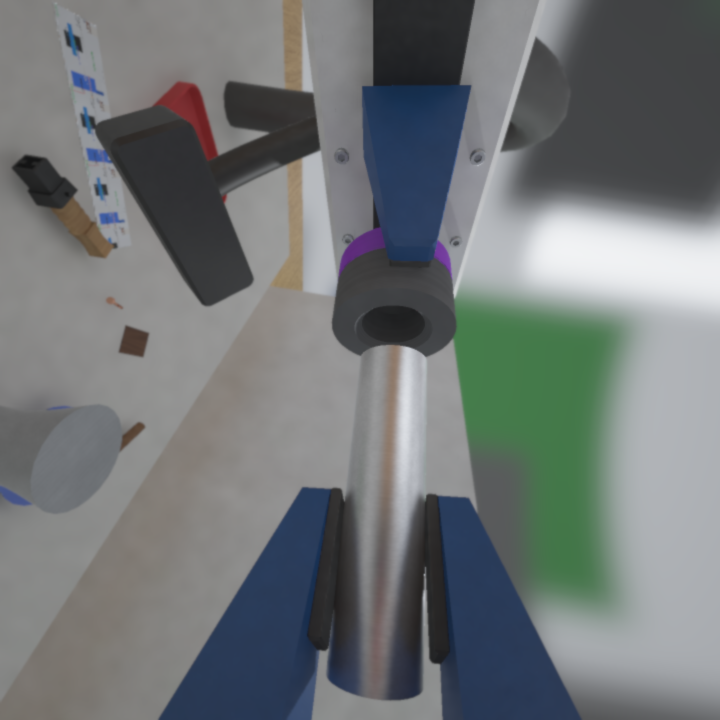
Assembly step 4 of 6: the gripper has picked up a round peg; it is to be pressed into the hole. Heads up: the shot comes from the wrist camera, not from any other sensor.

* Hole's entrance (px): [392, 330]
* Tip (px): [393, 361]
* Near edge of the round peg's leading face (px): [393, 345]
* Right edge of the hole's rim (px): [425, 331]
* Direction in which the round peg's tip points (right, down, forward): [0.10, -0.89, 0.45]
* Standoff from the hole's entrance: 10.8 mm
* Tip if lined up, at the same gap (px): [392, 363]
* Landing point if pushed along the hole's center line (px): [394, 329]
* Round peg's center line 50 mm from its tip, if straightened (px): [387, 585]

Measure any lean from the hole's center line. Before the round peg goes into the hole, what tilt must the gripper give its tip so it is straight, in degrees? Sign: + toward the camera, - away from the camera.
-4°

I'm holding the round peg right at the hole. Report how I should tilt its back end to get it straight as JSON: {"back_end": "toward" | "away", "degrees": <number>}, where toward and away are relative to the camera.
{"back_end": "toward", "degrees": 4}

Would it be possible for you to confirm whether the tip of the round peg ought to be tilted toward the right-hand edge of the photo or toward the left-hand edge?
It ought to be tilted toward the left-hand edge.

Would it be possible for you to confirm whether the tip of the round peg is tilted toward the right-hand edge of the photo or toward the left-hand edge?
It is tilted toward the right-hand edge.

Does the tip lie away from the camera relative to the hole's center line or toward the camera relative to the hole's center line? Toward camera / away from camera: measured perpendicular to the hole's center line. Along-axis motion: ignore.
Toward
